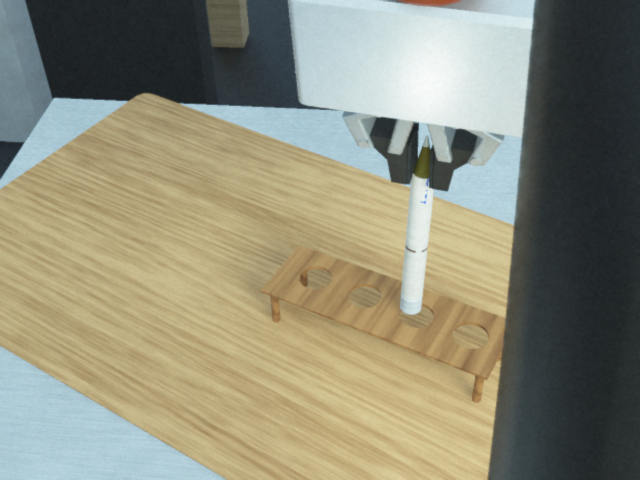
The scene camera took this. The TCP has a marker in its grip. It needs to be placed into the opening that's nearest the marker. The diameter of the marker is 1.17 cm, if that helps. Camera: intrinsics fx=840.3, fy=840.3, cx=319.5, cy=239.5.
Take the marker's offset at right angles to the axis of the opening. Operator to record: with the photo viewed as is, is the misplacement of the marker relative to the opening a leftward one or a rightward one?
Leftward
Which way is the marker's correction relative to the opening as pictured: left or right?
Right
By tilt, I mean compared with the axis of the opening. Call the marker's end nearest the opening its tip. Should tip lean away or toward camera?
away
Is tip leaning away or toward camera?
toward
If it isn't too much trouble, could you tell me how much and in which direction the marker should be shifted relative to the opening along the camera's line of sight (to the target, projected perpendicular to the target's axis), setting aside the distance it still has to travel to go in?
1.4 mm toward the camera
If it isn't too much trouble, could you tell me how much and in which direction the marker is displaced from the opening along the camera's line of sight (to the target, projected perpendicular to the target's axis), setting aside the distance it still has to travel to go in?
1.4 mm away from the camera
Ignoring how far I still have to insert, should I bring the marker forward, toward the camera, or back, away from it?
I should bring it forward.
